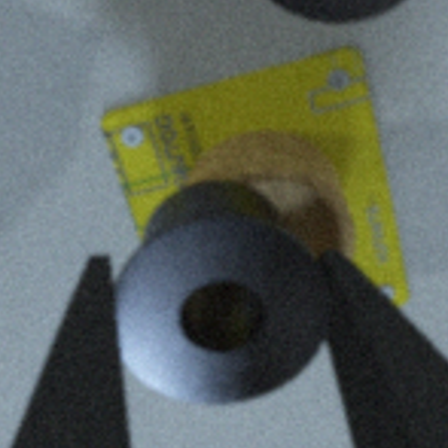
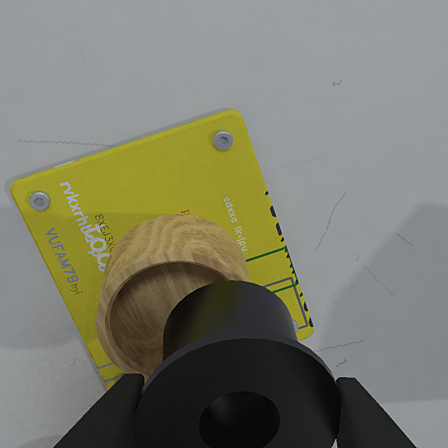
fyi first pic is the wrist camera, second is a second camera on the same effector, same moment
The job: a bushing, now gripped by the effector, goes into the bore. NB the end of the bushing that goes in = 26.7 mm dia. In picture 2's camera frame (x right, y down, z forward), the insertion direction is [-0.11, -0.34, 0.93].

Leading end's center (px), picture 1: (215, 245)
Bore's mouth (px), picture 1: (270, 247)
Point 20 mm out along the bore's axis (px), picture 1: (281, 308)
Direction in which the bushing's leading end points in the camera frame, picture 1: [0.11, -0.36, 0.93]
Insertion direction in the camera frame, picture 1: [0.10, -0.39, 0.92]
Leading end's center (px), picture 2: (229, 336)
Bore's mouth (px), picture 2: (176, 322)
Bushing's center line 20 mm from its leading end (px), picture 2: (237, 407)
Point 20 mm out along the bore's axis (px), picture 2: (176, 388)
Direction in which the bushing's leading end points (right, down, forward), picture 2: [-0.12, -0.37, 0.92]
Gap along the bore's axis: 2.9 mm
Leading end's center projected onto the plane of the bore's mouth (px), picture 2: (228, 327)
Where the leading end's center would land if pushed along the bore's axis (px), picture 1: (214, 237)
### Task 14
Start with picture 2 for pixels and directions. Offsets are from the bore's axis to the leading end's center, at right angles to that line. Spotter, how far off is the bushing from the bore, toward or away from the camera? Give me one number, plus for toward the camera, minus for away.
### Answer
-2.3 mm
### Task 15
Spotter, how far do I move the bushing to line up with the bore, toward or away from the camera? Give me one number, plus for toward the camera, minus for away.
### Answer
+2.3 mm
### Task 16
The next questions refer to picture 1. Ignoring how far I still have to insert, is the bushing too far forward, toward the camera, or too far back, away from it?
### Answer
It's too far forward.
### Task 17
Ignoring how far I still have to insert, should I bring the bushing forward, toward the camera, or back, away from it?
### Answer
I should bring it back.
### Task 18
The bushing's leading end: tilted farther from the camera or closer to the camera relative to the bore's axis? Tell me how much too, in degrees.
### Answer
Farther, 2 deg
